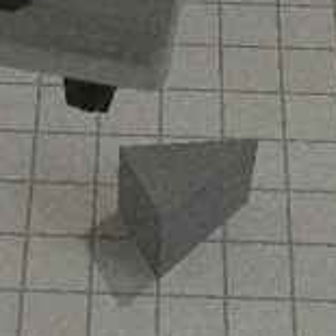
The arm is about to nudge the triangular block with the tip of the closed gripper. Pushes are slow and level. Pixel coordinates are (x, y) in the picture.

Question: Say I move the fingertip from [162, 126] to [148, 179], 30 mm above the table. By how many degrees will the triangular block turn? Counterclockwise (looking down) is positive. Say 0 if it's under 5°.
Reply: 29

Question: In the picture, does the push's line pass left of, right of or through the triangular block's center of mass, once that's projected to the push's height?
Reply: Left of it

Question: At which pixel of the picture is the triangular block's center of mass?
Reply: [177, 200]
